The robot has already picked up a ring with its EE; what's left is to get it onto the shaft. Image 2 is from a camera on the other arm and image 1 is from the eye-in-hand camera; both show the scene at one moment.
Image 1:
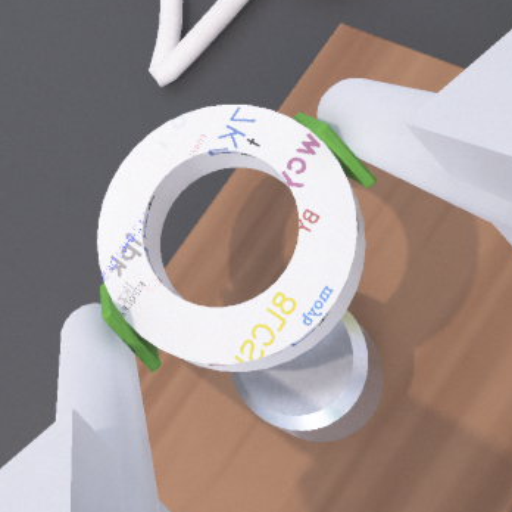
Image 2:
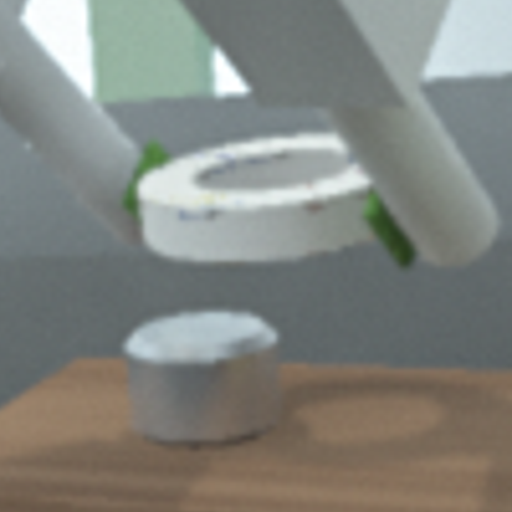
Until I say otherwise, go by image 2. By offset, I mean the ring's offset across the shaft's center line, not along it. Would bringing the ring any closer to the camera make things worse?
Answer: No

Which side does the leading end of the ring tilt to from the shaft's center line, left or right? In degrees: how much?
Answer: right, 3 degrees

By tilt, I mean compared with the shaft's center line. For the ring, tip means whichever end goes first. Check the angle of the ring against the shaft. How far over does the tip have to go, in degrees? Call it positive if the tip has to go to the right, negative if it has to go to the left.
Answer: -3°

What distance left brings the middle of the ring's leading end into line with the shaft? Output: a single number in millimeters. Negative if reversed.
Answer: 14.1

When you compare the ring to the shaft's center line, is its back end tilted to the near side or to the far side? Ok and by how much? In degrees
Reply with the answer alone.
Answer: near side, 4 degrees
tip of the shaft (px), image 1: (291,353)
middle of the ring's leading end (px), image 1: (232,239)
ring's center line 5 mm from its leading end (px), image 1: (223,231)
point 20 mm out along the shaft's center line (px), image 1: (256,324)
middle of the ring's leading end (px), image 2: (279,221)
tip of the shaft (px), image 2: (200,329)
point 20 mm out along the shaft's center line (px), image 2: (191,208)
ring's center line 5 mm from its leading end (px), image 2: (276,192)
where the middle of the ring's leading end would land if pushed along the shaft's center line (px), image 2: (283,308)
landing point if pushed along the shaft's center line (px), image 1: (258,265)

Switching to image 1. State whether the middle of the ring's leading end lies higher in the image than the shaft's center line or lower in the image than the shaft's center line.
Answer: higher

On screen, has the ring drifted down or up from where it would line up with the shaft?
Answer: Up

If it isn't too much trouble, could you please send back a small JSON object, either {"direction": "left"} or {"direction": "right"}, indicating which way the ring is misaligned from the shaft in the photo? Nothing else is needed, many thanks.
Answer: {"direction": "left"}

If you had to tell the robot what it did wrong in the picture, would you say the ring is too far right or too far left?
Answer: I'd say it's too far left.
